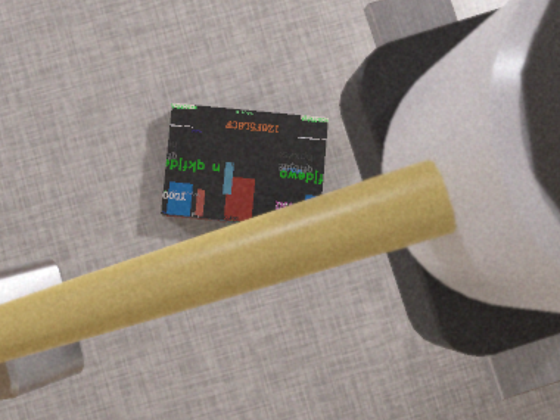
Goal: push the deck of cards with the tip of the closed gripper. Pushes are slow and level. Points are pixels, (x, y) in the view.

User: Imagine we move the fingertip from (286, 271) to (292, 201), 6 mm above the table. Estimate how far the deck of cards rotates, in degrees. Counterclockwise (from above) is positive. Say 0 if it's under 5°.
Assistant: 21
